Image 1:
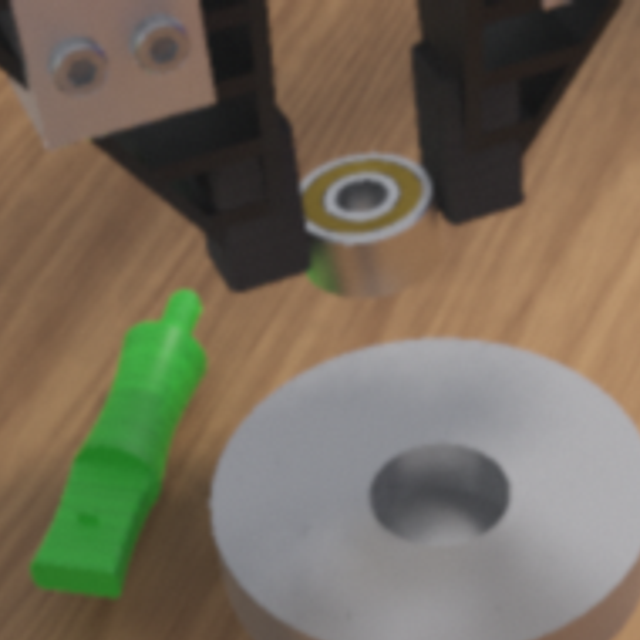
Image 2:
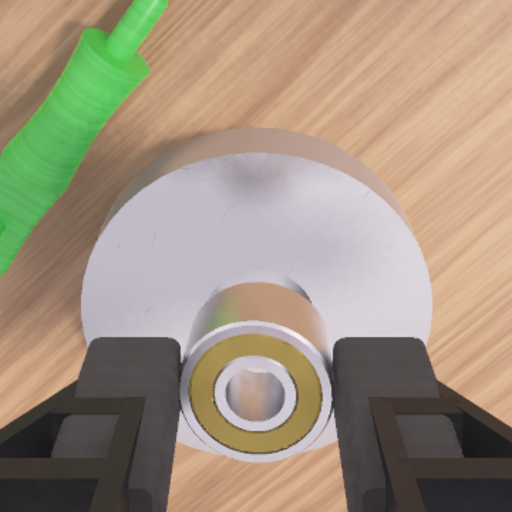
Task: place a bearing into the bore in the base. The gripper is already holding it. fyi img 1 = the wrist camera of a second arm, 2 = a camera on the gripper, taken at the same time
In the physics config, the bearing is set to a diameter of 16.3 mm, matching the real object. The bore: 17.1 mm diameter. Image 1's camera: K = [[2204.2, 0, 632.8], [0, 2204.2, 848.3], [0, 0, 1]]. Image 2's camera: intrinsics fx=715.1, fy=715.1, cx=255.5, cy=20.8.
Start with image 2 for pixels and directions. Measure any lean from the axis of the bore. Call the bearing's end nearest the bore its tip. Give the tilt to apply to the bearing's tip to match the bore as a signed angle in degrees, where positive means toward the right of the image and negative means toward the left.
-4°
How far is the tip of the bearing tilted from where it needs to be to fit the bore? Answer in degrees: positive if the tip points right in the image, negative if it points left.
+4°
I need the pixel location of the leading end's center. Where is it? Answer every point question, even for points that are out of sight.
[259, 348]
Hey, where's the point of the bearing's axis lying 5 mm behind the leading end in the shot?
[256, 377]
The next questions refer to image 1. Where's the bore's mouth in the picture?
[440, 493]
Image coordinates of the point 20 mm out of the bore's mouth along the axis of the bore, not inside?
[430, 368]
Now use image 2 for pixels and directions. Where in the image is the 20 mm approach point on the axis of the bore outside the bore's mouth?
[259, 424]
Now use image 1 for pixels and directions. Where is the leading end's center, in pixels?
[373, 253]
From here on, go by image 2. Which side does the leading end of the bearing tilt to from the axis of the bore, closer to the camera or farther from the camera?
Farther
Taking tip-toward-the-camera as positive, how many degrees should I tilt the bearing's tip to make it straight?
5 degrees
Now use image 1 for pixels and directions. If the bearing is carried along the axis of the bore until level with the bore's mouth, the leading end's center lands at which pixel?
[389, 414]
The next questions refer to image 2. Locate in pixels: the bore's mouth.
[259, 319]
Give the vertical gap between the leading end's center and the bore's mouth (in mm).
25.0 mm
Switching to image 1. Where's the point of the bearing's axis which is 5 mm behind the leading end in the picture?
[365, 216]
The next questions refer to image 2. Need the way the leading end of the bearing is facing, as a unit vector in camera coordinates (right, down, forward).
[0.06, -0.17, 0.98]
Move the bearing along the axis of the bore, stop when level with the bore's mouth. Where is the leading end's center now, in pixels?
[258, 230]
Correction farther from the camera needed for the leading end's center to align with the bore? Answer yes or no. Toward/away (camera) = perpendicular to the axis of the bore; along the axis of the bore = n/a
Yes
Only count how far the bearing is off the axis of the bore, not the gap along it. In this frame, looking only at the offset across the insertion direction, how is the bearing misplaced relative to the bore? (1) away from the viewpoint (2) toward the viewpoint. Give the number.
2
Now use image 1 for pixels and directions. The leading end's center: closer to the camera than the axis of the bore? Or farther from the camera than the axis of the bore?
Farther
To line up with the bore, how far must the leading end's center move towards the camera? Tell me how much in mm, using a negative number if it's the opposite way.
+14.2
